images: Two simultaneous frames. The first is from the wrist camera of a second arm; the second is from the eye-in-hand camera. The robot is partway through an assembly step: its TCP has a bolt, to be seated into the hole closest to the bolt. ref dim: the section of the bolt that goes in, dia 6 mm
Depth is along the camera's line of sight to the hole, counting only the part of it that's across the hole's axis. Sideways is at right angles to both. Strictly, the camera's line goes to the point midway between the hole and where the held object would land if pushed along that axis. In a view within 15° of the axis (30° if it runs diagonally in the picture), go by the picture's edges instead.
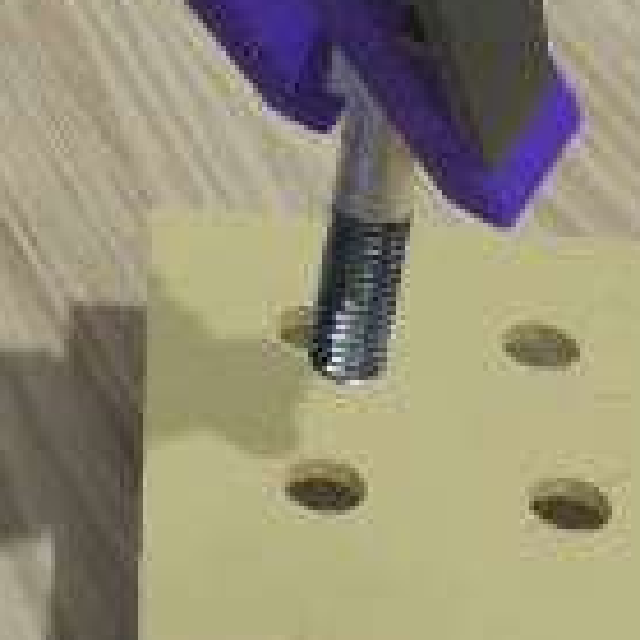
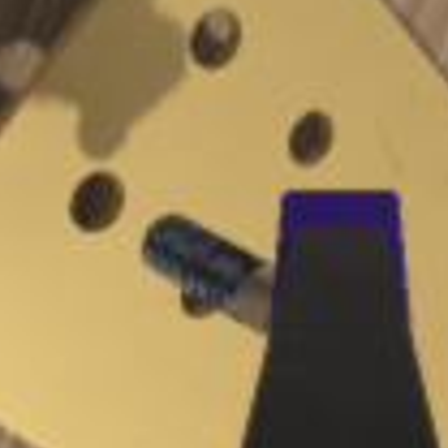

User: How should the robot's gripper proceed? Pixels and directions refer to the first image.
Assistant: It's lined up and straight, so guide it straight in.
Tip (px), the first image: (345, 363)
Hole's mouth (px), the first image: (324, 485)
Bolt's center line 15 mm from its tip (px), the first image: (374, 190)
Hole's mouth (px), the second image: (97, 202)
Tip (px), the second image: (165, 242)
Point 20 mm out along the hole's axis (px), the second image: (220, 271)
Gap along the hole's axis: 11.8 mm
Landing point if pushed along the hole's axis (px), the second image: (97, 203)
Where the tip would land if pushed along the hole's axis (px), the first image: (324, 486)

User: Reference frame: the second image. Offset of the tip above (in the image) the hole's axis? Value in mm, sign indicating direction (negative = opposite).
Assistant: -0.1
